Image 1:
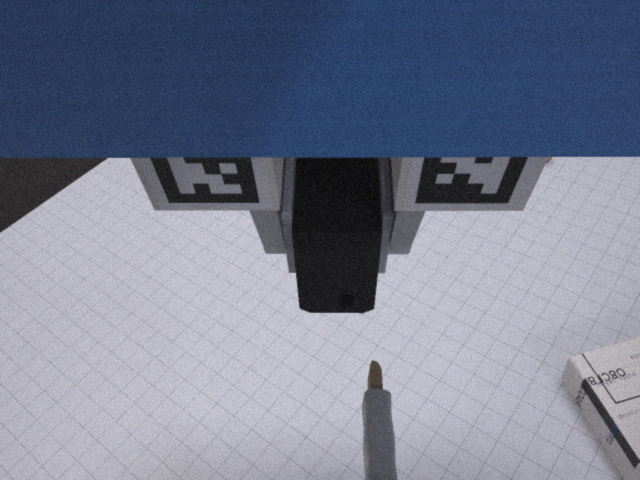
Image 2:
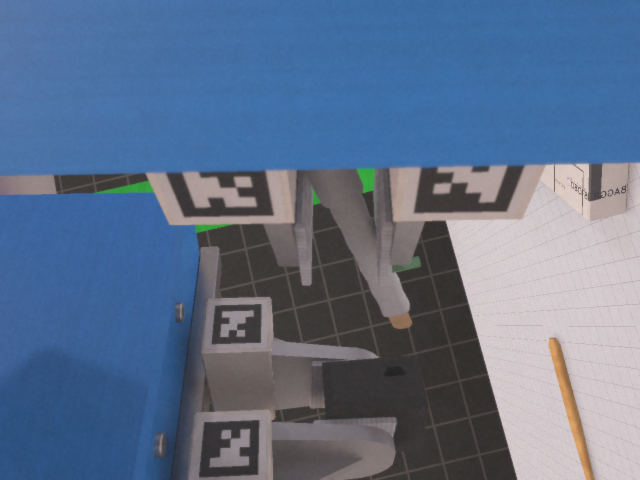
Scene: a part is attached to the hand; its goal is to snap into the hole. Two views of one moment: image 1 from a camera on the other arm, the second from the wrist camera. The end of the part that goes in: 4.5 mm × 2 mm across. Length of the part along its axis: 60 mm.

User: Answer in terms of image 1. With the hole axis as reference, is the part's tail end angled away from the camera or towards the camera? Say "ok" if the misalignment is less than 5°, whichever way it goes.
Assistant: Towards
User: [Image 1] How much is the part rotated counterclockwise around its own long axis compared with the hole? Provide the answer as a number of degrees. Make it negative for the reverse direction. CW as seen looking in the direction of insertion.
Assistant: -5
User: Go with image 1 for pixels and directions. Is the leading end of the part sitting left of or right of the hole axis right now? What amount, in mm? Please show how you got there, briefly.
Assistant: Tip at (374, 365), hole at (346, 300)
Gap along the axis ≈ 11.2 mm
Pushed straight in, it lands at (371, 308)
Its miss has a component of 24.9 px right
Scale that way ≈ 5.51 px/mm
Offset = 24.9 / 5.51 = 4.5 mm
Answer: Right, 4.5 mm
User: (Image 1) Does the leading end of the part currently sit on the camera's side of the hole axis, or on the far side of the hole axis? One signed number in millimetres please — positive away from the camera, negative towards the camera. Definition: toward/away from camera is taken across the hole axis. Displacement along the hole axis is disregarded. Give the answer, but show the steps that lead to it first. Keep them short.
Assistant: Image 1: tip at (374, 365), hole at (346, 300)
Image 2: tip at (404, 326), hole at (394, 370)
Let g be the gap along the axis, d the offset away from image 1's camera, and s the offset to the right in image 1
s ≈ 4.5 mm
In image 1 it looks 11.0 mm out along the axis: 0.86 g + 0.51 d - 0.01 s = 11.0
In image 2 it looks 1.6 mm across the axis (right is positive): 0.97 d - 0.25 s = 1.6
Solving: g = 11.2 mm, d = 2.8 mm
Answer: 2.8
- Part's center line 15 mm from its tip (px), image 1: (378, 440)
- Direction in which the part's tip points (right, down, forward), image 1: [0.04, -0.58, 0.82]
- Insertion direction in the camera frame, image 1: [0.02, -0.80, 0.60]
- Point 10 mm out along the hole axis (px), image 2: (396, 347)
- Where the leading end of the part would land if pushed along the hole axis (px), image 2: (402, 353)
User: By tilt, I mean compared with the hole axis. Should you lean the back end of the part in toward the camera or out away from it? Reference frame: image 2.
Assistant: away
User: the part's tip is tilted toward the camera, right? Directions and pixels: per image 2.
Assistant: no
